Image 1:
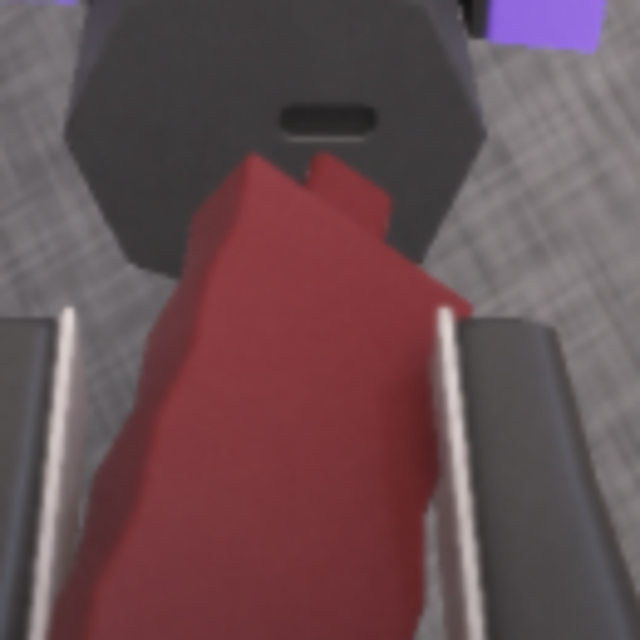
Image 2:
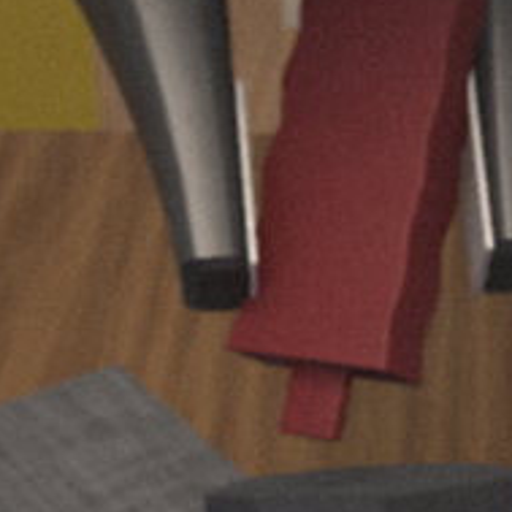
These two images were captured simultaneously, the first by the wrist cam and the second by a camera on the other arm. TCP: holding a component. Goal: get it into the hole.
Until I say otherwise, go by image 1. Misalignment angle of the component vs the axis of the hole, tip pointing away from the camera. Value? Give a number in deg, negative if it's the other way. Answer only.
-7

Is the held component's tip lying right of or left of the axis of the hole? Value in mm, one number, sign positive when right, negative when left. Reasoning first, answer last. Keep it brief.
Tip at (351, 181), hole at (327, 123)
Gap along the axis ≈ 4.3 mm
Pushed straight in, it lands at (347, 138)
Its miss has a component of 18.7 px right
Scale that way ≈ 14.08 px/mm
Offset = 18.7 / 14.08 = 1.3 mm
So: +1.3

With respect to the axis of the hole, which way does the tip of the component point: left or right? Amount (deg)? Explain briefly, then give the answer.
Tip at (351, 181)
20 mm back along its center line: (275, 465)
If it were straight, that would be at (374, 439)
The difference has a component of 101.7 px left
At about 18.03 px/mm, that's 101.7 / 18.03 = 5.6 mm
Its tail end leans asin(5.6 / 20) = 16° that way, so its tip points right
So: 16° right

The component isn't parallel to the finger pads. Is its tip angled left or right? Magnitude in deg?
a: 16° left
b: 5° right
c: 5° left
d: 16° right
d

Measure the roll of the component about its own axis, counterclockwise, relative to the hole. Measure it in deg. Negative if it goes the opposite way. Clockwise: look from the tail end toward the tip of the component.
-32

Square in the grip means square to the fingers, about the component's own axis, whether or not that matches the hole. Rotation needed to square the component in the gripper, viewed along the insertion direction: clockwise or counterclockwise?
Counterclockwise

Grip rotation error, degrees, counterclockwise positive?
-31°

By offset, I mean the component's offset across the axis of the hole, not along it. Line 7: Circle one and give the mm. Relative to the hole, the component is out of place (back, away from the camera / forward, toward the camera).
Back, away from the camera, 1.4 mm

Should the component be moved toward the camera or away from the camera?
toward the camera
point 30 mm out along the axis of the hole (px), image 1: (355, 517)
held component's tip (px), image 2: (309, 436)
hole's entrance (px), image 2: (328, 483)
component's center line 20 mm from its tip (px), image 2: (352, 226)
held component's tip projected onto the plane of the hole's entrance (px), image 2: (312, 482)
